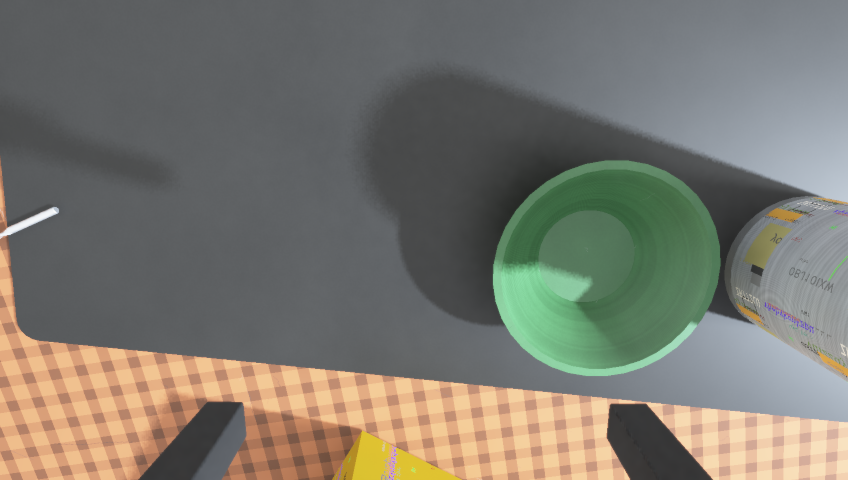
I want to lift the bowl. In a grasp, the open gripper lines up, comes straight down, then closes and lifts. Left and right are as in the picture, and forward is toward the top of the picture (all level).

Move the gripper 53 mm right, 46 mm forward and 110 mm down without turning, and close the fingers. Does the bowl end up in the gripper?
No
